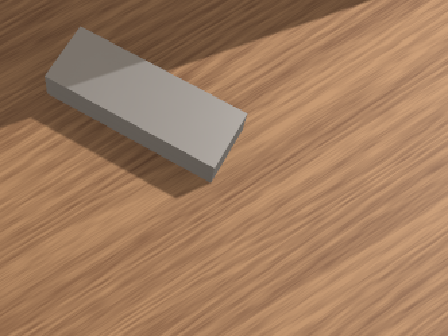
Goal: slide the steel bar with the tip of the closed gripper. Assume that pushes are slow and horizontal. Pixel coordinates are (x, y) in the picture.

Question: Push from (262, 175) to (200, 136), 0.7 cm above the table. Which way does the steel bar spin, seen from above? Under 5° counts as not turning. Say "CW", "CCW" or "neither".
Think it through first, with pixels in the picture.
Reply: In the picture, it goes mostly left.
The center of mass is at (144, 103).
The push's line passes through the center of mass.
Pushing left, through the center of mass, slides it with almost no turn.
Answer: neither
